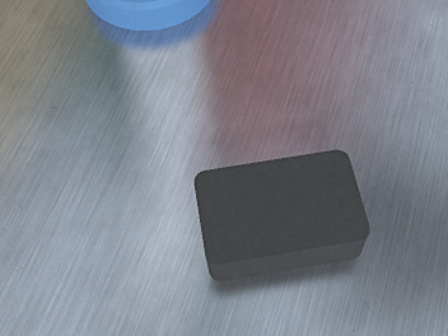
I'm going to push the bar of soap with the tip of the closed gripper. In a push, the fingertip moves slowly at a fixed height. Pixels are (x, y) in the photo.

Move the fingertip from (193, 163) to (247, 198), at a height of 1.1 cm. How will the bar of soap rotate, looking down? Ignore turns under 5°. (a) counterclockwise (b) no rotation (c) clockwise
a
